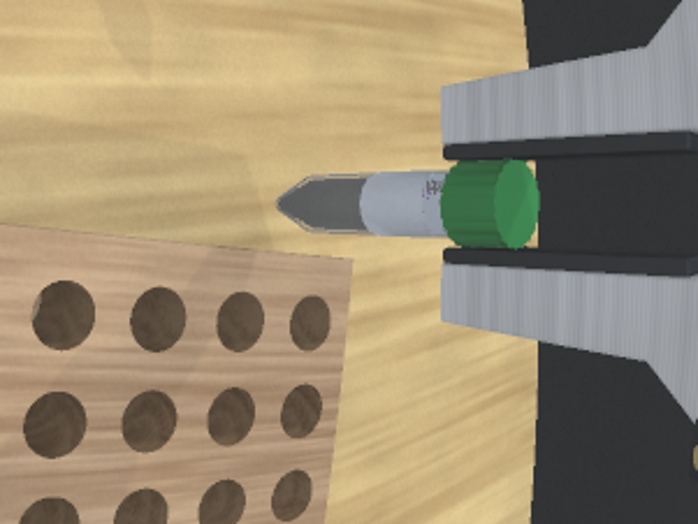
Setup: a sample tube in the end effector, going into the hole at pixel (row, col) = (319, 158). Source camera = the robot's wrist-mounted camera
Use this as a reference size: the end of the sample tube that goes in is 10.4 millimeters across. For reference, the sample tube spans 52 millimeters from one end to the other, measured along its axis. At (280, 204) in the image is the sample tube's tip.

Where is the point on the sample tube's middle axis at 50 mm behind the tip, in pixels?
(508, 204)
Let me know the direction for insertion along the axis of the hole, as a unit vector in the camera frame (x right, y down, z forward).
[-0.58, 0.00, 0.81]
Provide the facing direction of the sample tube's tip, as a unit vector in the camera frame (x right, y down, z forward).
[-0.58, 0.00, 0.81]
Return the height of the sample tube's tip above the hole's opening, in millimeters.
3.4 mm
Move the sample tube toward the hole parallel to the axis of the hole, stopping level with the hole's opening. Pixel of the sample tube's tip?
(268, 204)
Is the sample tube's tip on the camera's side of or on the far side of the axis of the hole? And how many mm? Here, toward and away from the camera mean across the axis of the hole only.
Far side, 22.4 mm
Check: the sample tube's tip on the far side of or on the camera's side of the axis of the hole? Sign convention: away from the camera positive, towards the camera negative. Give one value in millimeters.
22.4
